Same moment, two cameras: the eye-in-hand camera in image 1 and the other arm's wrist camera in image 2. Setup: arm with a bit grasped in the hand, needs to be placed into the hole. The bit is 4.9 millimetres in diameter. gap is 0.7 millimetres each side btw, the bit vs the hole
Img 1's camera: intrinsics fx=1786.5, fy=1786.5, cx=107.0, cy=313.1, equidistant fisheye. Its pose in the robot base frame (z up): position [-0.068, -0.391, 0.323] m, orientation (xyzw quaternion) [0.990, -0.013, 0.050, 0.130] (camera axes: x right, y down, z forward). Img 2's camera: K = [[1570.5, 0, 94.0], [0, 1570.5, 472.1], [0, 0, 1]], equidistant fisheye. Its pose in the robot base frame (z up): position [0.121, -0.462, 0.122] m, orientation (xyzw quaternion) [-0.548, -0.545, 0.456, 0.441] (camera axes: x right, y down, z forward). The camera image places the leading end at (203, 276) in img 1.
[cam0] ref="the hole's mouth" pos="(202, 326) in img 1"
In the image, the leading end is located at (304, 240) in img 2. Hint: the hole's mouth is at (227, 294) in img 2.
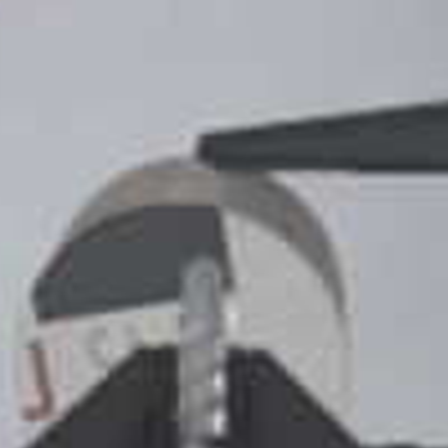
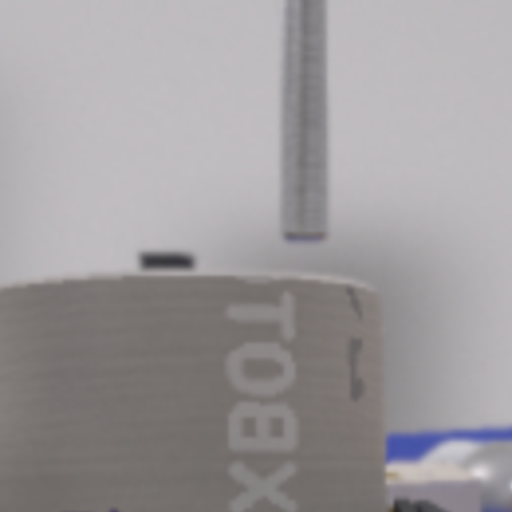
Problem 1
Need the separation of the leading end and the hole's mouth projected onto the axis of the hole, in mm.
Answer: 5.3 mm
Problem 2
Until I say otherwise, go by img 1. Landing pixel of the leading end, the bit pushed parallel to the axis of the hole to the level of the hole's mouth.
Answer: (206, 266)
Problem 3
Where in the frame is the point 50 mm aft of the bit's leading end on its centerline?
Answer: (201, 390)
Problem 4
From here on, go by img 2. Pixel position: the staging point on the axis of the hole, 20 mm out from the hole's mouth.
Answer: (221, 98)
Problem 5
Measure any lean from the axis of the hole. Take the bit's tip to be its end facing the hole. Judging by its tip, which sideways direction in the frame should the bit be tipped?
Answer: Right
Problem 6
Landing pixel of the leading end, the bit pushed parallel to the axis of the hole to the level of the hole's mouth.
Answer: (306, 292)
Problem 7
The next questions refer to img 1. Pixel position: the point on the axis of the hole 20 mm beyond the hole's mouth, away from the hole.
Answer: (192, 372)
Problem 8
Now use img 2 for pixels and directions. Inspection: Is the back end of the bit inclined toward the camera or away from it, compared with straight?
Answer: The back end is inclined 3° toward the camera.
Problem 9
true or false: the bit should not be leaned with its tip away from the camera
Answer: true
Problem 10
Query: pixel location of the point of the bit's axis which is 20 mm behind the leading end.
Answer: (303, 44)
